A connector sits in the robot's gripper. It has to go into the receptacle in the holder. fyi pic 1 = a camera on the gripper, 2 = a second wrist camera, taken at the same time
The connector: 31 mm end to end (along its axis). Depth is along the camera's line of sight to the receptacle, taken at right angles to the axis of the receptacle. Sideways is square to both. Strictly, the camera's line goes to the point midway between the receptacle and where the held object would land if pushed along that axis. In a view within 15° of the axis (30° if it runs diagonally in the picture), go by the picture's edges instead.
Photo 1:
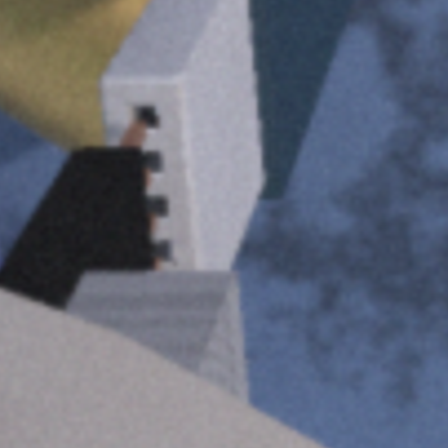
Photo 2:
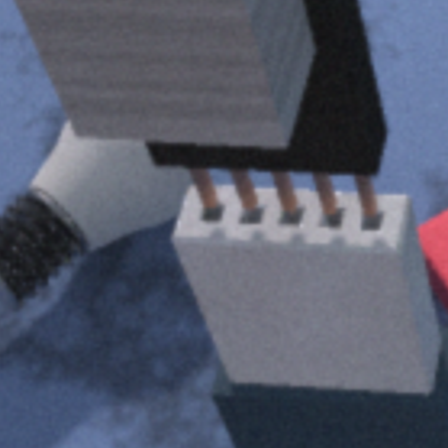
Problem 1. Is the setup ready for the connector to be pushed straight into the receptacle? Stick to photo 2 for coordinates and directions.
Yes. It's lined up and straight, so slide it straight in.
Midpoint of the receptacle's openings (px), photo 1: [153, 208]
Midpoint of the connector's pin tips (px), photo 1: [149, 219]
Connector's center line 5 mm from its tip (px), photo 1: [132, 252]
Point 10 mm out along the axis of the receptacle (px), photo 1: [120, 276]
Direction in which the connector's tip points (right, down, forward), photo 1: [-0.01, -0.32, 0.95]
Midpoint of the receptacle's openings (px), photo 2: [292, 216]
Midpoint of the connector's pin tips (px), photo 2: [290, 206]
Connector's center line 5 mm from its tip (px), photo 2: [279, 171]
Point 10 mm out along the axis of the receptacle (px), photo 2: [270, 145]
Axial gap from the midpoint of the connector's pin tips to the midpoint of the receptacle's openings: 1.4 mm
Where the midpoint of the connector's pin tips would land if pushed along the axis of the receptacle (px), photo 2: [293, 216]
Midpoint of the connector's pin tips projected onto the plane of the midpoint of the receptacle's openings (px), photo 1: [153, 210]
